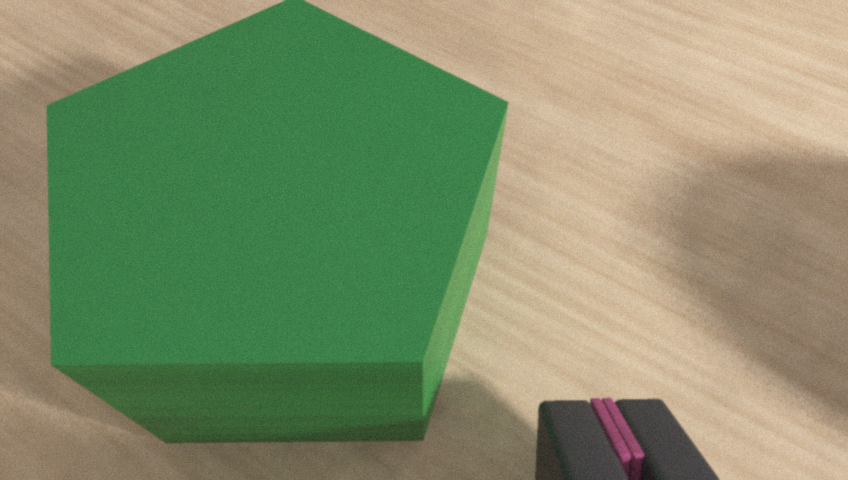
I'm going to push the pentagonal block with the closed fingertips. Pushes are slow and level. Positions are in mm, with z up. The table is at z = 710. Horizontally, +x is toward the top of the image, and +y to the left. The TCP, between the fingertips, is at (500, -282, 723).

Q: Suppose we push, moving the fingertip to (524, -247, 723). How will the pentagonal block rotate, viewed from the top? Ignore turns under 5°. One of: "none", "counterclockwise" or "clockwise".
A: none

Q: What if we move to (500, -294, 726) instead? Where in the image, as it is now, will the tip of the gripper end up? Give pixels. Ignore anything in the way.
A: (668, 442)

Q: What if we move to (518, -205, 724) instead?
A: (168, 344)
